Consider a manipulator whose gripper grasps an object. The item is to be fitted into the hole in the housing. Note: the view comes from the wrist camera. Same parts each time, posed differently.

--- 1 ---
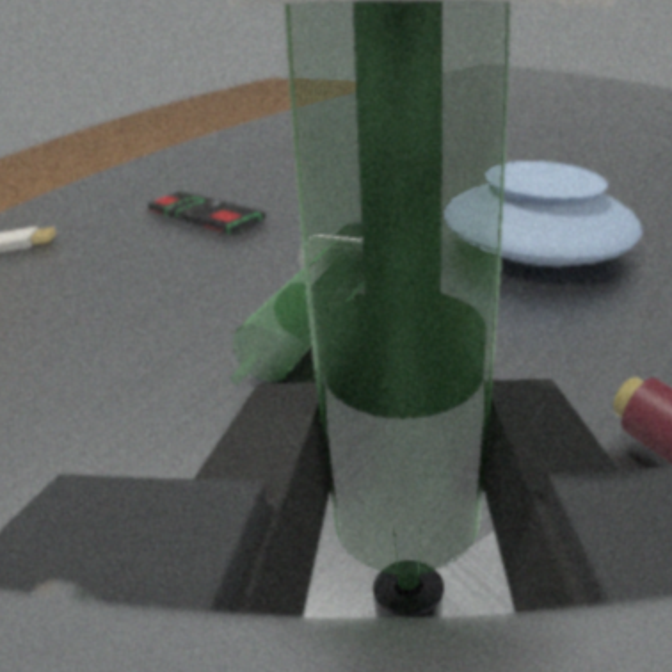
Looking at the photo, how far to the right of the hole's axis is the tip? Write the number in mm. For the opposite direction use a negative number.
0

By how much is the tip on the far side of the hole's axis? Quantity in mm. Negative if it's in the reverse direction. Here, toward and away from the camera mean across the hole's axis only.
0

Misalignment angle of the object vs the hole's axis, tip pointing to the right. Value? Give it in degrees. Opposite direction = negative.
0

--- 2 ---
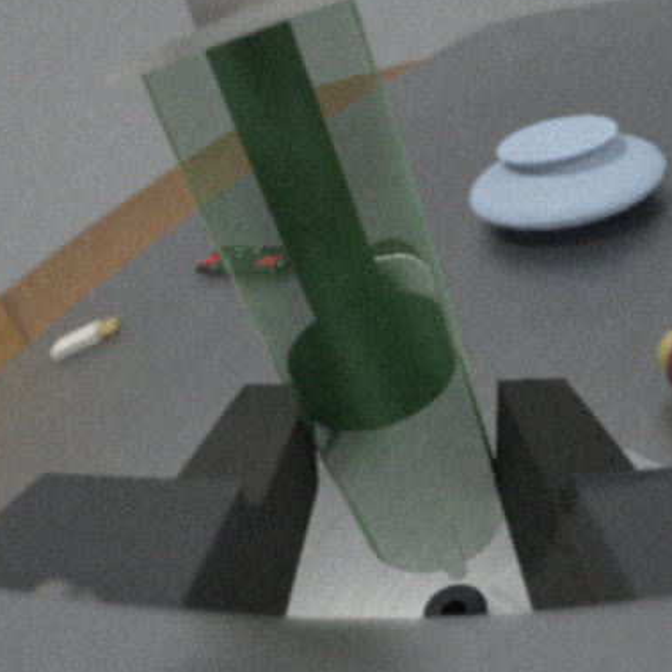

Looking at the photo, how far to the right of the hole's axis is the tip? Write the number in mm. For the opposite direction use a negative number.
4

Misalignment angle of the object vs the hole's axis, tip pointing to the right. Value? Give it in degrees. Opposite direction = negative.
-3

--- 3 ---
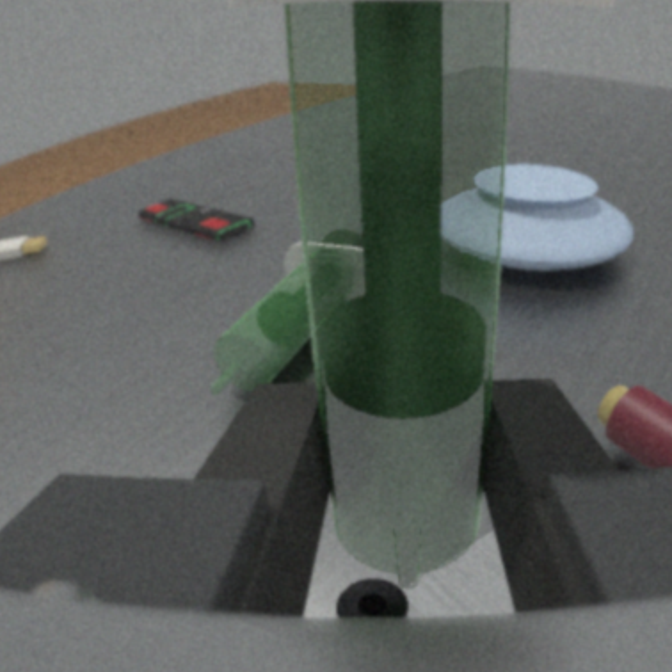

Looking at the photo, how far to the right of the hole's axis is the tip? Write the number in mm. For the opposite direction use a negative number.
6

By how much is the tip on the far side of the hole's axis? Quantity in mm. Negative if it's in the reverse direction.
3

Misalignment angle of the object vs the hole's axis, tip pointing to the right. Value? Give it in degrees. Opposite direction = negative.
-1

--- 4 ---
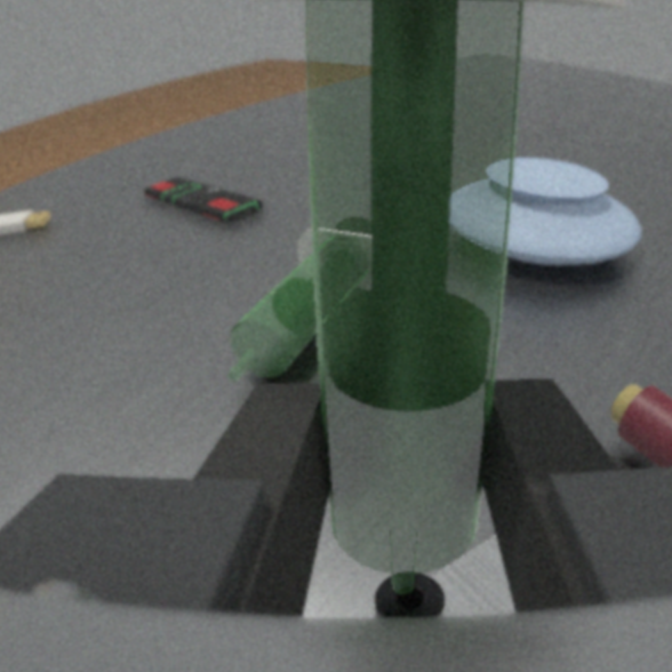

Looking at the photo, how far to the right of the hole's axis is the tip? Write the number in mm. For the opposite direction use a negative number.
-1

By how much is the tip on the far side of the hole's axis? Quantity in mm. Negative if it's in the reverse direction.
0

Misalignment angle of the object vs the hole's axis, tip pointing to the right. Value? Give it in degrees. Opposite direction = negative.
0

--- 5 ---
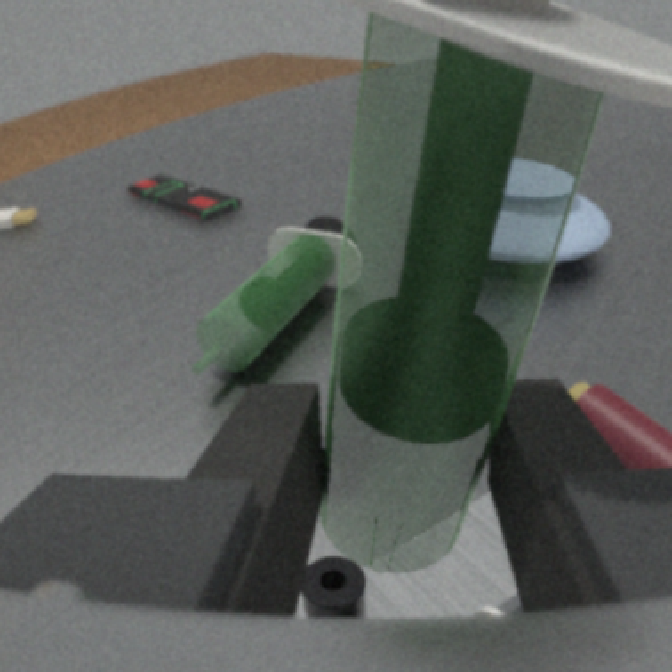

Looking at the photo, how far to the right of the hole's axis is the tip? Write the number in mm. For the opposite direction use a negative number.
8

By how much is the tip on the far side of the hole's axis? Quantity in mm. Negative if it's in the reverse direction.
-2

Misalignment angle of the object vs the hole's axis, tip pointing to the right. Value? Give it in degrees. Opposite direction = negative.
-6

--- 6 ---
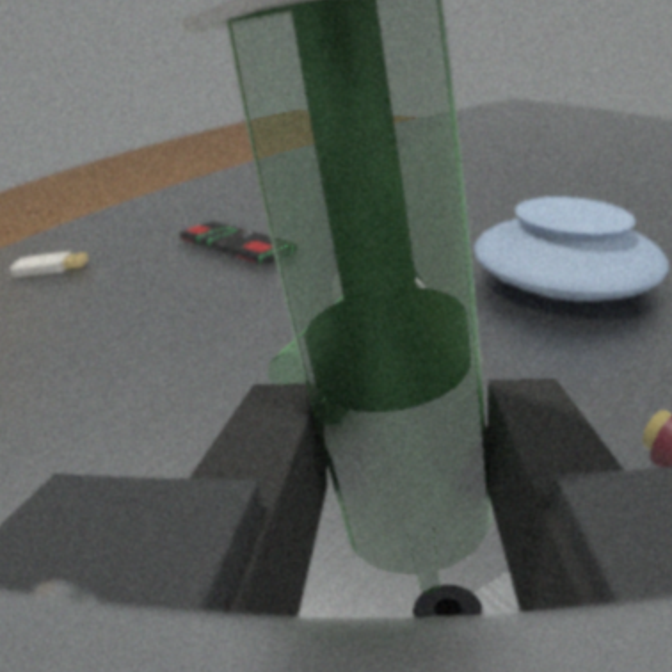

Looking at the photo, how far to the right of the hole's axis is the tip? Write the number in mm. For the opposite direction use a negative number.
-3

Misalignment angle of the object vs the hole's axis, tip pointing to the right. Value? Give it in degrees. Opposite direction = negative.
6
